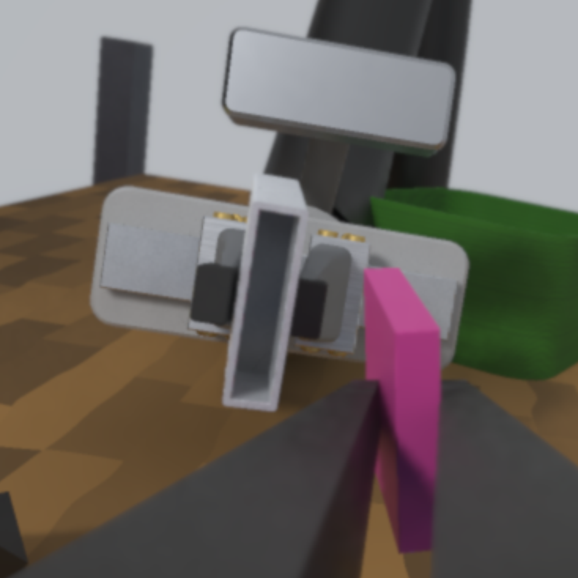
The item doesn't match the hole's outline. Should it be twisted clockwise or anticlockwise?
clockwise
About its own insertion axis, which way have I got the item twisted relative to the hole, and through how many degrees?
Counterclockwise, through 12 degrees.
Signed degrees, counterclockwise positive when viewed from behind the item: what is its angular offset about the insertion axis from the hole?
+12
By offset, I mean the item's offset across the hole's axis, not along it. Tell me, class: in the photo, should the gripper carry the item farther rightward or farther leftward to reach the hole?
It should carry it farther leftward.
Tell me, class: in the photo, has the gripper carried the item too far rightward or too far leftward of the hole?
It has carried it too far rightward.
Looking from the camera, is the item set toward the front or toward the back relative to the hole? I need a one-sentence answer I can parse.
It is set toward the back.
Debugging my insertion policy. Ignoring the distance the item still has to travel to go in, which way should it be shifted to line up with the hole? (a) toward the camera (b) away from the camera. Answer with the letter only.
a
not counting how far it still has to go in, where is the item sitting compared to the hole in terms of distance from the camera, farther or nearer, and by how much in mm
farther, 15 mm
